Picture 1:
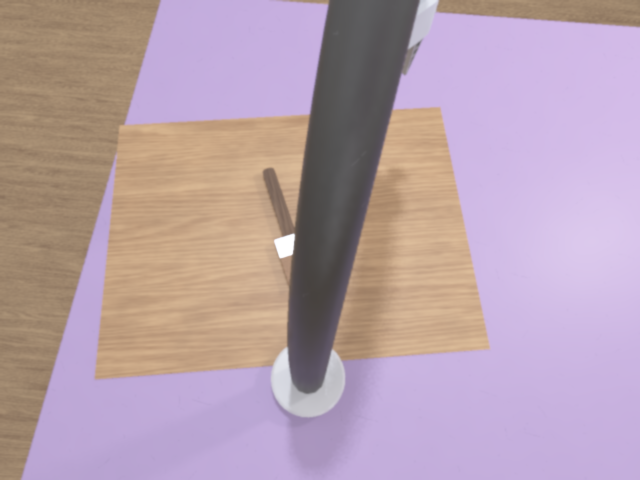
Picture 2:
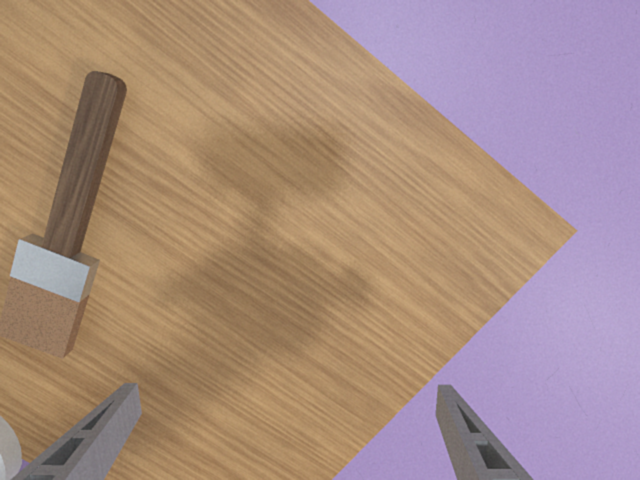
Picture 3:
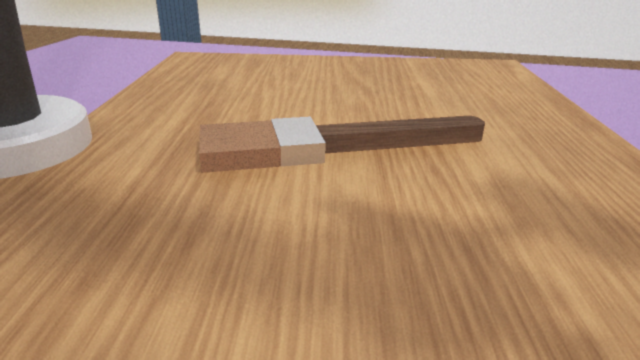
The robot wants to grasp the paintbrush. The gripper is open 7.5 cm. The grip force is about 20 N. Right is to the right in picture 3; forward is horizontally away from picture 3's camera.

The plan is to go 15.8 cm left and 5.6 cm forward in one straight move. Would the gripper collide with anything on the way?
No.
